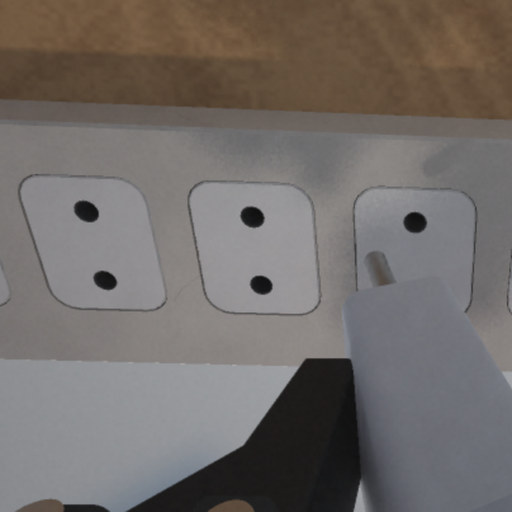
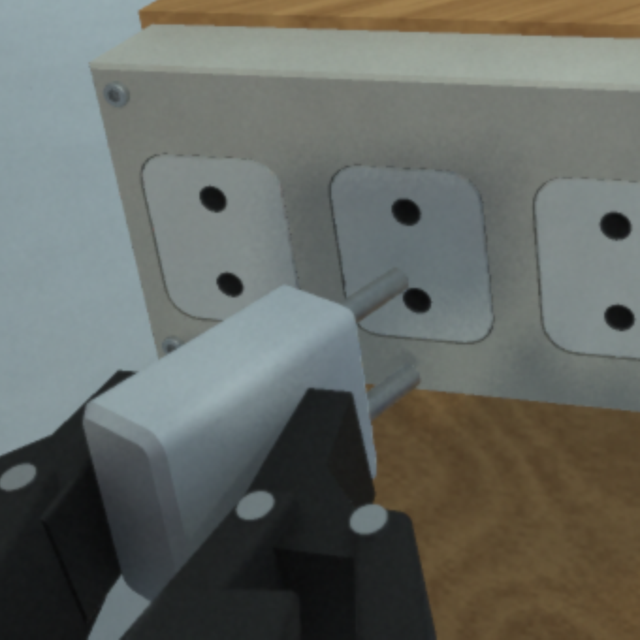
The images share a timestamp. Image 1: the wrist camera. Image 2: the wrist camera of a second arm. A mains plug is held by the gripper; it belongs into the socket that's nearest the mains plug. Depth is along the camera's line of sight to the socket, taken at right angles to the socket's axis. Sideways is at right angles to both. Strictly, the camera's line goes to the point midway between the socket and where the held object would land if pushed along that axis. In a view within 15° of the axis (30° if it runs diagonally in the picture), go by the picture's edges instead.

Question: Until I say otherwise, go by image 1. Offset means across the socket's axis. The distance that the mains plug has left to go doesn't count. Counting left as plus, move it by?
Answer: -6.5 mm
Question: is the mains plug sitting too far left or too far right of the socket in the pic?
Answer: too far left
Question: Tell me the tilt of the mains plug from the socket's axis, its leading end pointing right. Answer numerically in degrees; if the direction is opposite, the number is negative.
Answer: -21
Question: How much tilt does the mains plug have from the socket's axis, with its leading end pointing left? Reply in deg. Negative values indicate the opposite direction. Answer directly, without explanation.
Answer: 21
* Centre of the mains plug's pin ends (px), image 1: [376, 299]
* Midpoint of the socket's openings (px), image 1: [414, 257]
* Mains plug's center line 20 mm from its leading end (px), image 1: [400, 370]
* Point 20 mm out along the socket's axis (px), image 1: [406, 306]
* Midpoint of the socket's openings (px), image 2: [411, 257]
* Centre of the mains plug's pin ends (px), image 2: [406, 326]
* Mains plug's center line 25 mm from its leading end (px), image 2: [297, 404]
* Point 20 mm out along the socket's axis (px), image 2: [370, 317]
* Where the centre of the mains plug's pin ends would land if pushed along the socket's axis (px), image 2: [444, 266]
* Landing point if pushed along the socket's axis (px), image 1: [389, 251]
